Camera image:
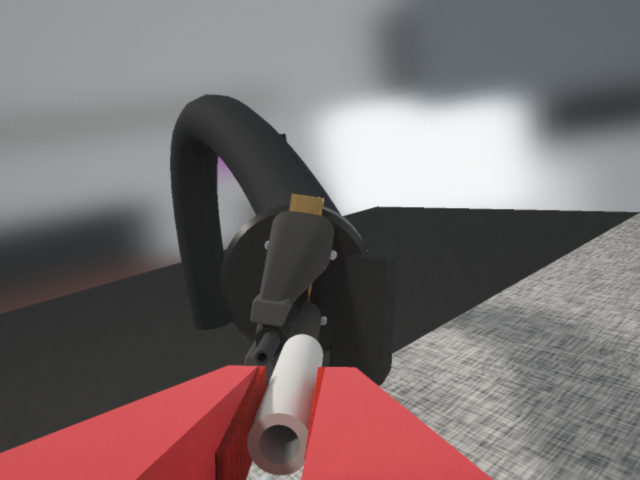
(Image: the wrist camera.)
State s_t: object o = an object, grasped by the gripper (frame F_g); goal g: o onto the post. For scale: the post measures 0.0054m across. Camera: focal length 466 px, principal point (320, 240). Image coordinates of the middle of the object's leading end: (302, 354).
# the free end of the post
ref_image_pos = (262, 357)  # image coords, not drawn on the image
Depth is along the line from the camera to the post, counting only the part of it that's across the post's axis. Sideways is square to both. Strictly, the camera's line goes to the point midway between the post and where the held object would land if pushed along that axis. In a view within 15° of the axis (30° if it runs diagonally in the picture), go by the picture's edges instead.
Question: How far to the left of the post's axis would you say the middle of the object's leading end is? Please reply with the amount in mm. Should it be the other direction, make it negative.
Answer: -8.9
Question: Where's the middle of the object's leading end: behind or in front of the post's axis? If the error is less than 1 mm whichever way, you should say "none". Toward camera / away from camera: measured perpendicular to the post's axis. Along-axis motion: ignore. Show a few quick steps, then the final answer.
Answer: Leading end at (302, 354), post at (262, 357)
Gap along the axis ≈ 19.7 mm
Pushed straight on, it lands at (308, 329)
Its miss has a component of 43.1 px toward the viewer
Scale that way ≈ 3.61 px/mm
Offset = 43.1 / 3.61 = 11.9 mm
Answer: In front
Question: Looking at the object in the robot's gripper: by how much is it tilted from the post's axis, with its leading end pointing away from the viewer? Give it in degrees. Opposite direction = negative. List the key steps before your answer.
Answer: Leading end at (302, 354)
30 mm back along its center line: (287, 414)
If it were straight, that would be at (286, 415)
The difference has a component of 0.8 px toward the viewer
At about 5.93 px/mm, that's 0.8 / 5.93 = 0.1 mm
Its back end leans asin(0.1 / 30) = 0° that way
Answer: 0
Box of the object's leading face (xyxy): [282, 334, 322, 373]
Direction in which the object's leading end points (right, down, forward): [0.05, -0.08, 1.00]
